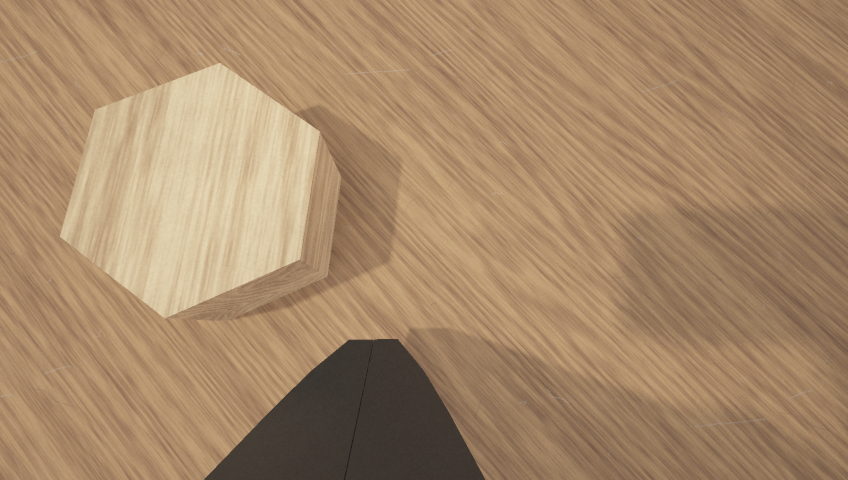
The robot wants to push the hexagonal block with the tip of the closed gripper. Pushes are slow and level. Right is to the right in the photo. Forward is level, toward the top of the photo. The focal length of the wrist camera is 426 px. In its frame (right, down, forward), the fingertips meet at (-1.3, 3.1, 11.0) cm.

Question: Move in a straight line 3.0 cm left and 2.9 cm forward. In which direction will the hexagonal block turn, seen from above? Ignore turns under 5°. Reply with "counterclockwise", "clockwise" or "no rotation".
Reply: no rotation
